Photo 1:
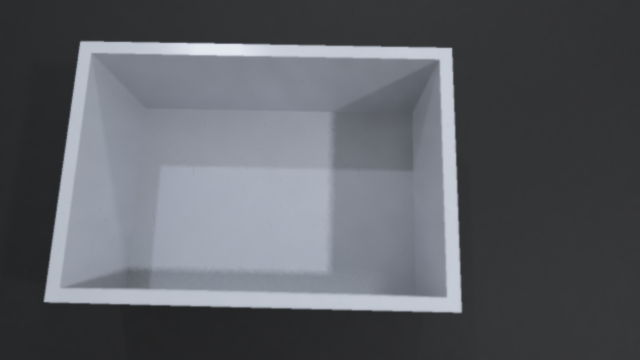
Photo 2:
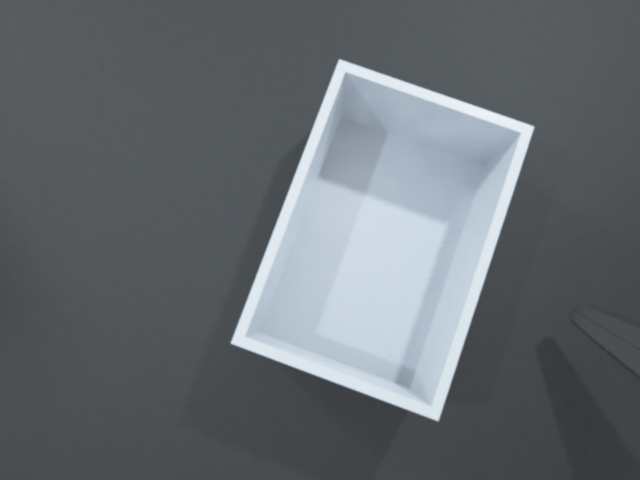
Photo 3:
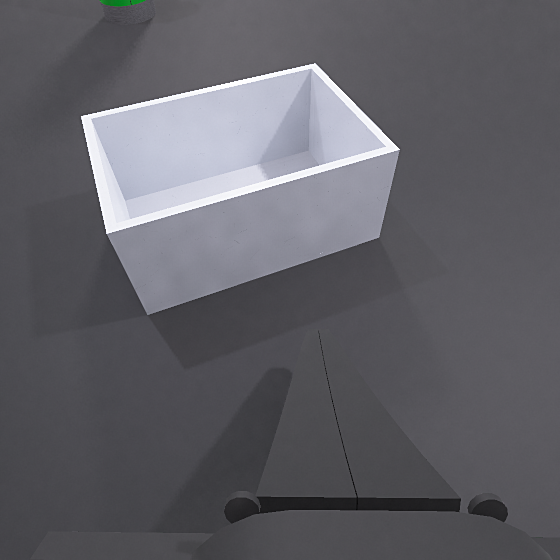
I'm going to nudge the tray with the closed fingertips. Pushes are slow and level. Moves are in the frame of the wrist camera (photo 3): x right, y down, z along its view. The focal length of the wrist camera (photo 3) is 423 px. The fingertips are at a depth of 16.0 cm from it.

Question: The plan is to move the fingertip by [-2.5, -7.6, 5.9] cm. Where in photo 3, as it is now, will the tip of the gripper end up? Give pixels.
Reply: [259, 171]

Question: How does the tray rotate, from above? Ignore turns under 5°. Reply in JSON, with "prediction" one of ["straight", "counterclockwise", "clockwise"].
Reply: {"prediction": "counterclockwise"}
